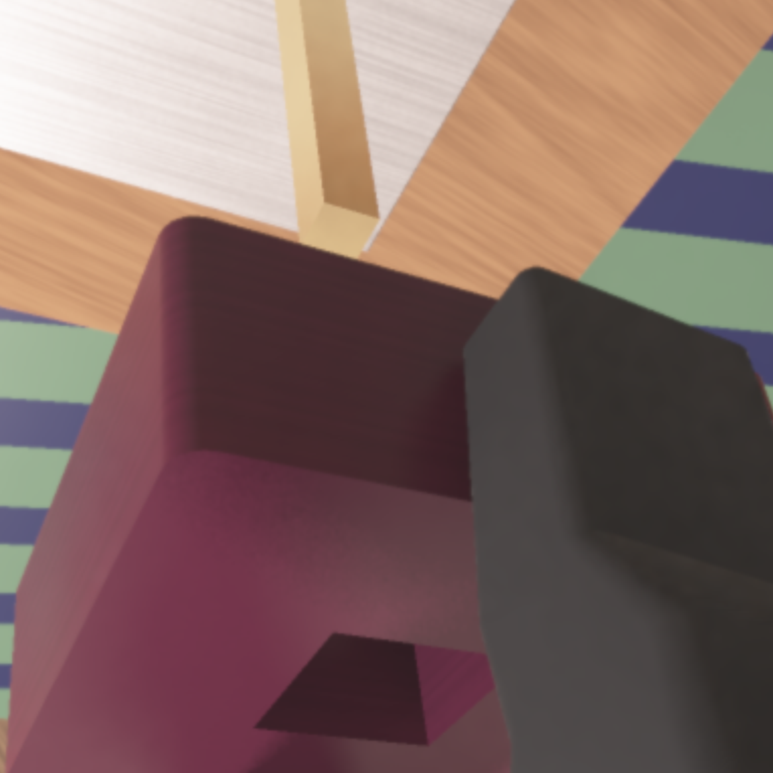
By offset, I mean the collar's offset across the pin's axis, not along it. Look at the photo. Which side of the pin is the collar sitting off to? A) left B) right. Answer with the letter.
A
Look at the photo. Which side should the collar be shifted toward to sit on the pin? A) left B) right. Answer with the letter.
B
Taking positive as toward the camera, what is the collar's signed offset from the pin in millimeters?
+2.1 mm
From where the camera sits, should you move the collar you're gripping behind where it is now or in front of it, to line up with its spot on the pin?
Behind
